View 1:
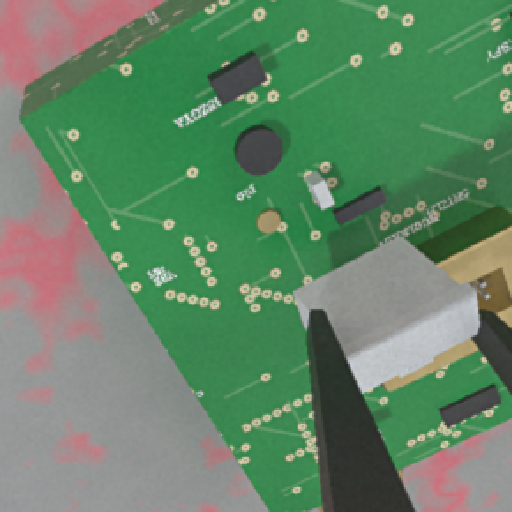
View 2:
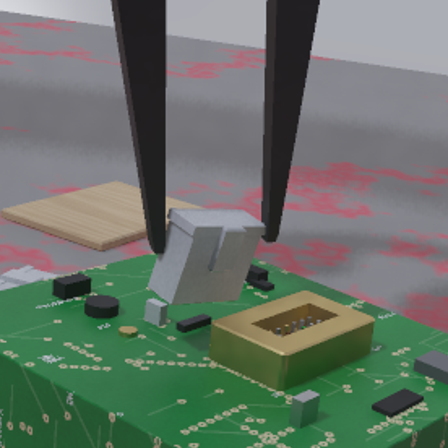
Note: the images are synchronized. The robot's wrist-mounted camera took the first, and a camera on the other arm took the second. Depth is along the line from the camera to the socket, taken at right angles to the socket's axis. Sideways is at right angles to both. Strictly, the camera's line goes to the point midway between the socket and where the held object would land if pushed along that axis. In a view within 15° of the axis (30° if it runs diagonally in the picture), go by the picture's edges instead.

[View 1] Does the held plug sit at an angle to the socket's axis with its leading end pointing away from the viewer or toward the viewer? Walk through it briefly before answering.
Leading end at (350, 281)
10 mm back along its center line: (385, 316)
If it were straight, that would be at (373, 312)
The difference has a component of 11.2 px away from the viewer
At about 5.79 px/mm, that's 11.2 / 5.79 = 1.9 mm
Its tail end leans asin(1.9 / 10) = 11° that way, so its leading end points toward the viewer
Answer: Toward

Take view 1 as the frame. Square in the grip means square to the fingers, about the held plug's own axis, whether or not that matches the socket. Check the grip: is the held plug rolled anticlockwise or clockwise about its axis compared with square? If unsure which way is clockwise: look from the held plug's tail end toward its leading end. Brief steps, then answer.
Across its leading end, its midline runs from (297, 308) to (403, 253)
Square in the fingers, that would run from (296, 290) to (402, 272)
So it's rolled about 22° anticlockwise
Answer: Anticlockwise

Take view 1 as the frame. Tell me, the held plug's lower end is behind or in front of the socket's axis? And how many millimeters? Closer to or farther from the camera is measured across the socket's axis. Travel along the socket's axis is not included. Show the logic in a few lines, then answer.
View 1: leading end at (350, 281), socket at (453, 313)
View 2: leading end at (193, 294), socket at (296, 319)
Let g be the gap along the axis, d the offset away from view 1's camera, and s the offset to the right in view 1
s ≈ -8.7 mm
In view 1 it looks -13.1 mm out along the axis: 0.64 g + 0.77 d + 0.04 s = -13.1
In view 2 it looks 2.4 mm out along the axis: 0.93 g - 0.15 d + 0.35 s = 2.4
Solving: g = 2.8 mm, d = -18.9 mm
Answer: 18.9 mm in front

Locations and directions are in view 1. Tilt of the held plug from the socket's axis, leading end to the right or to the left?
Left

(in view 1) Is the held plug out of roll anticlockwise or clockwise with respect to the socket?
Clockwise

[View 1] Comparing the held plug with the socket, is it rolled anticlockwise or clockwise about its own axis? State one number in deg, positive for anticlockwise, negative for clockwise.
-5

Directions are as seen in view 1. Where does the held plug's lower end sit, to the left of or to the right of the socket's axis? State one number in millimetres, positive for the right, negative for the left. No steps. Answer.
-8.7

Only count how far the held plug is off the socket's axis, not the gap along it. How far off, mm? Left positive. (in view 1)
8.7 mm

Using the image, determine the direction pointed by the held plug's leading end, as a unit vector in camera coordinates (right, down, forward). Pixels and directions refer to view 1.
[-0.28, -0.56, 0.78]

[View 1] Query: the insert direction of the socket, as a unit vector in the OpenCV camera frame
[-0.09, -0.50, 0.86]

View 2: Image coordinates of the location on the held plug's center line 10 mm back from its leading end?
(208, 249)

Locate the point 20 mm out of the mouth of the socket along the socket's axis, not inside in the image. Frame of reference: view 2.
(308, 225)

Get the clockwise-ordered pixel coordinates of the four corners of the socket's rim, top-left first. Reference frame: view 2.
(250, 323), (309, 302), (339, 315), (281, 337)

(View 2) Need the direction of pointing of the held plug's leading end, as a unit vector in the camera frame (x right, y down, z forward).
[-0.35, 0.90, 0.26]

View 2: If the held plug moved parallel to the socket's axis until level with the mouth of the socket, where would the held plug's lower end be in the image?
(192, 307)

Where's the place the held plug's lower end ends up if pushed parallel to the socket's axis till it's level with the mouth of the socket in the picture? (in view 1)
(344, 273)
